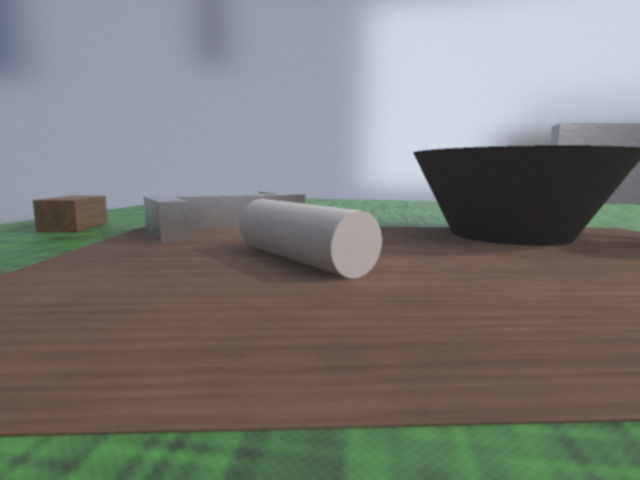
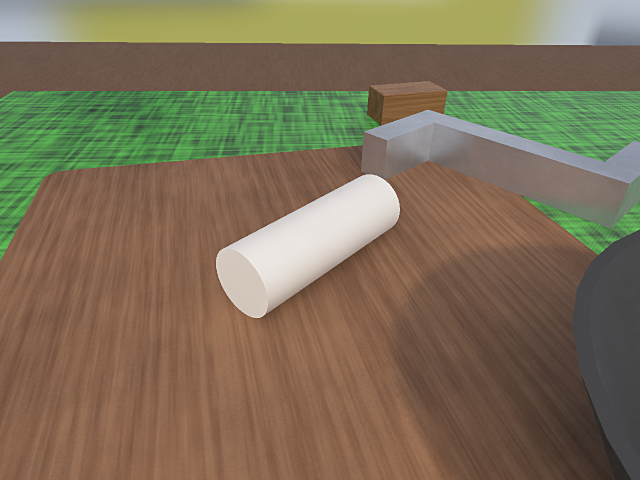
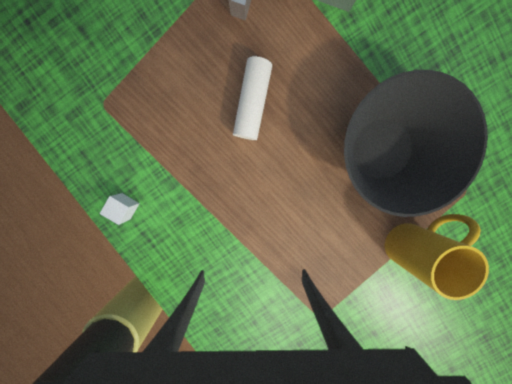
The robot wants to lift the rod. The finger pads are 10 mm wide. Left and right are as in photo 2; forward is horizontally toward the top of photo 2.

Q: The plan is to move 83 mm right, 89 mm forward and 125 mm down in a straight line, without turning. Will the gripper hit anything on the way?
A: No
